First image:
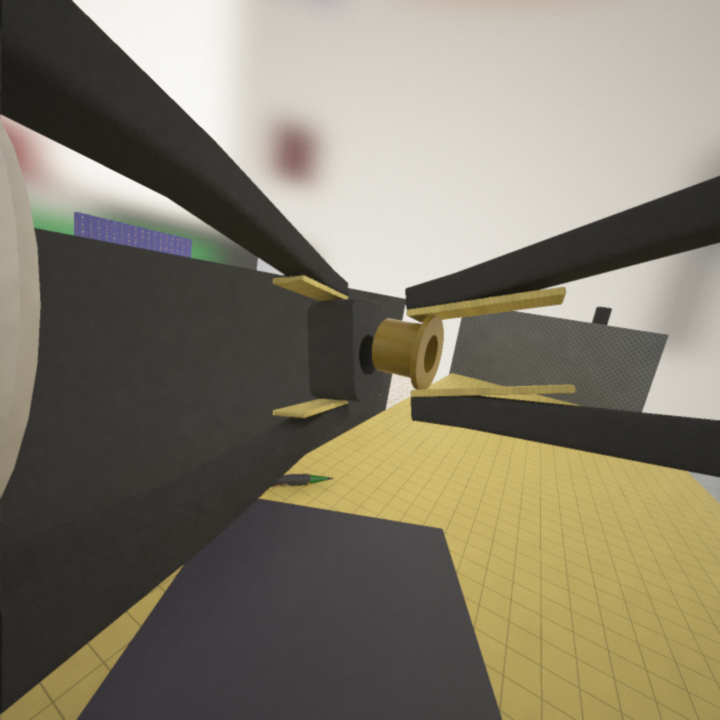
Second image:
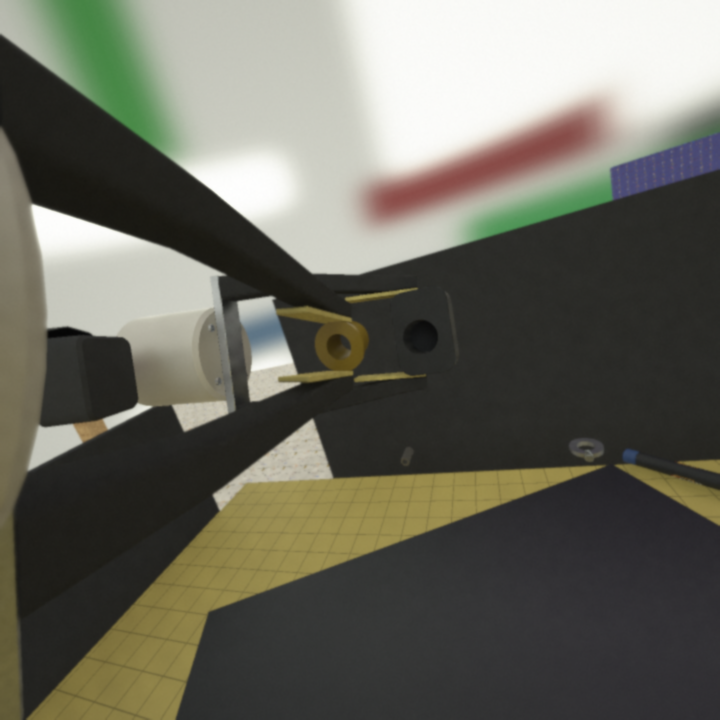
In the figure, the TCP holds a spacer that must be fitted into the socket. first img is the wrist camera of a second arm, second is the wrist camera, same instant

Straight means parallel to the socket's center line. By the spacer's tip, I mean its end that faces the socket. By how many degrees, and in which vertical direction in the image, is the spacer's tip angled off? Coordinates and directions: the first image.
11.0° up
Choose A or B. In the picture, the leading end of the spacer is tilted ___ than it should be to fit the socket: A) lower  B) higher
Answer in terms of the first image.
B
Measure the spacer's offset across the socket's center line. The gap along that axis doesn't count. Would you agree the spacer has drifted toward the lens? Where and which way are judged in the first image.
Yes
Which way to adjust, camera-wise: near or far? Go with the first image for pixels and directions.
Far.
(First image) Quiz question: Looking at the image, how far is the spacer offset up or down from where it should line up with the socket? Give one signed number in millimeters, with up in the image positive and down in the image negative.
+4.1 mm
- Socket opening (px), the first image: x=368, y=355
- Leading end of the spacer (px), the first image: x=384, y=344
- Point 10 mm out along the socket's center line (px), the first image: x=388, y=355
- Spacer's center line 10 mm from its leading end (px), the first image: x=411, y=350
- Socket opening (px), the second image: x=420, y=337
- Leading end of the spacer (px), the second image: x=351, y=338
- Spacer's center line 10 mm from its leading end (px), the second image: x=344, y=343
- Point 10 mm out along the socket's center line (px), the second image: x=416, y=337
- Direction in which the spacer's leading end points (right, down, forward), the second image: [0.34, -0.29, 0.89]
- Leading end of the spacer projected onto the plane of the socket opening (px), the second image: x=366, y=337
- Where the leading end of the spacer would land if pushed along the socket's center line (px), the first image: x=332, y=345
